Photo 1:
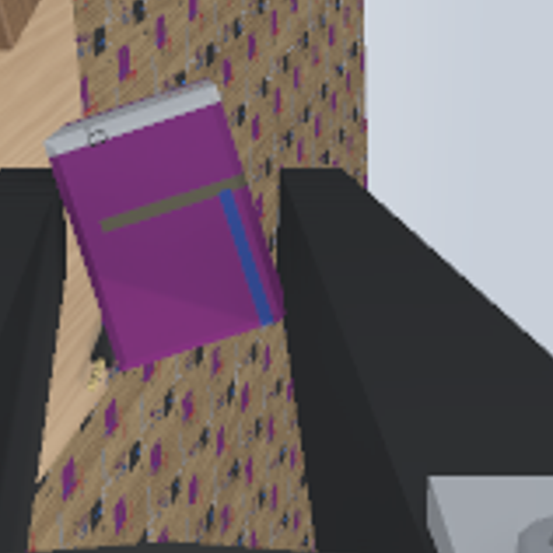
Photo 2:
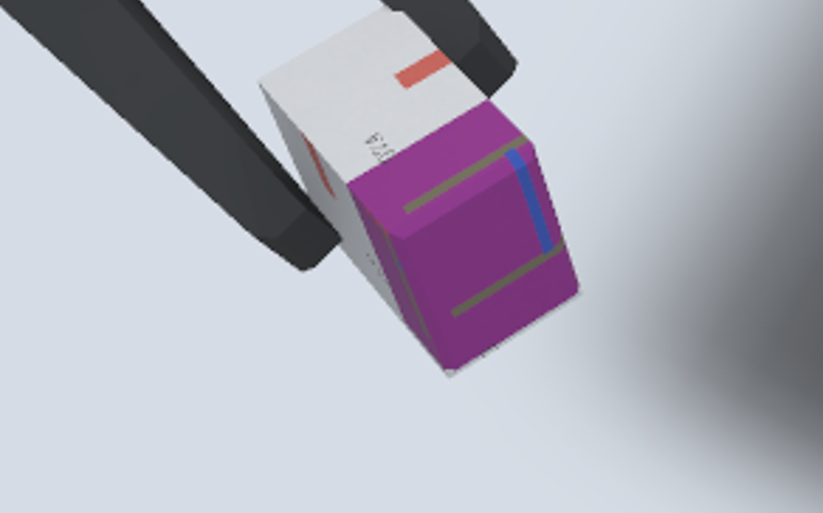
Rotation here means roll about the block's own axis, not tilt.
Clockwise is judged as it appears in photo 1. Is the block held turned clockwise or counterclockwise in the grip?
Counterclockwise
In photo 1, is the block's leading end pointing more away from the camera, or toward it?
Away
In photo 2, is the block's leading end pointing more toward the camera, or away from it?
Toward
